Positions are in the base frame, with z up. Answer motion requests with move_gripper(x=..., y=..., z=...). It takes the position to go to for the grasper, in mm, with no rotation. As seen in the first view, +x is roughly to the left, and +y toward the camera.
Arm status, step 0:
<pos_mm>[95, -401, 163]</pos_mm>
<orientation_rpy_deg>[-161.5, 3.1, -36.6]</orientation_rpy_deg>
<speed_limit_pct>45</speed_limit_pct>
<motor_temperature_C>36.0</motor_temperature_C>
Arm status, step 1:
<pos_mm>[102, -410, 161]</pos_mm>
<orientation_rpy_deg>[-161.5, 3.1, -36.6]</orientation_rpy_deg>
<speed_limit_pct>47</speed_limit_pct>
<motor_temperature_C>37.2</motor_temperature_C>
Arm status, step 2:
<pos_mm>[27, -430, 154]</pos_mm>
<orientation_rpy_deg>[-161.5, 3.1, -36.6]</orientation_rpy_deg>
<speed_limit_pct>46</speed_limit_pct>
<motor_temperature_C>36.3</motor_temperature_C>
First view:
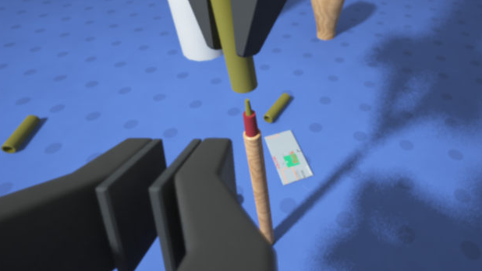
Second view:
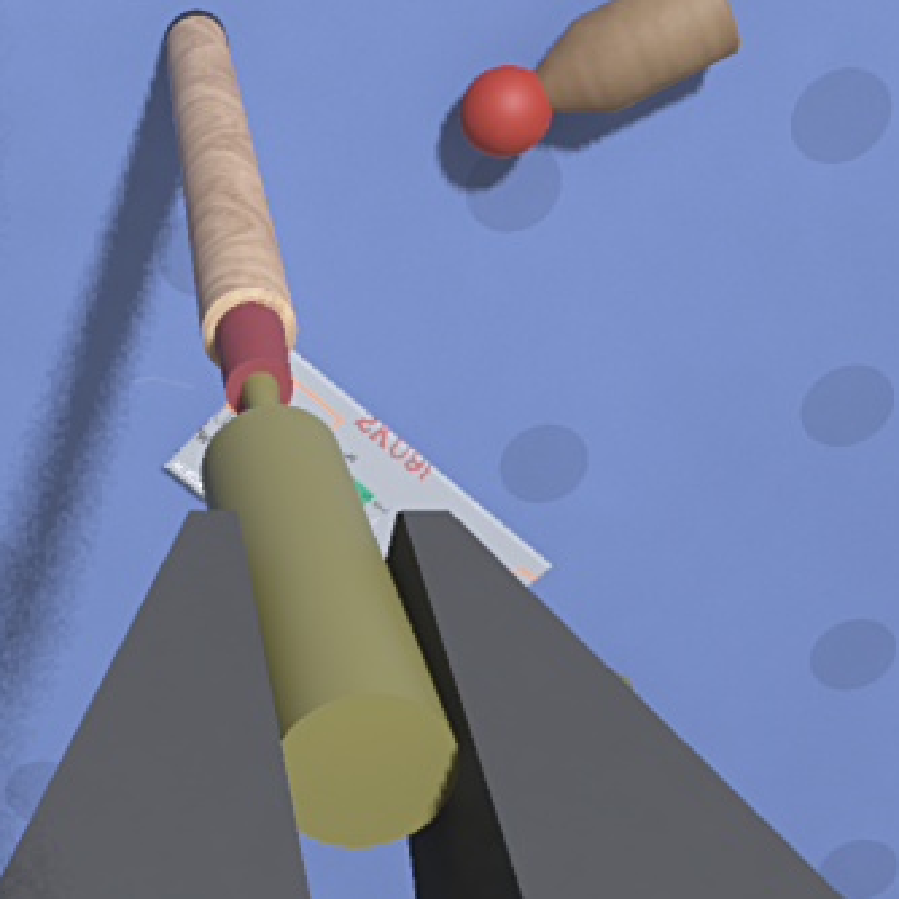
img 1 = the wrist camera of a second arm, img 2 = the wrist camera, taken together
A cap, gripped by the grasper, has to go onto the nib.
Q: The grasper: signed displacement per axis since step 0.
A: [-68, -29, -9]
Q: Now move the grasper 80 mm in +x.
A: move_gripper(x=107, y=-430, z=154)
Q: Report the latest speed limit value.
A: 46%
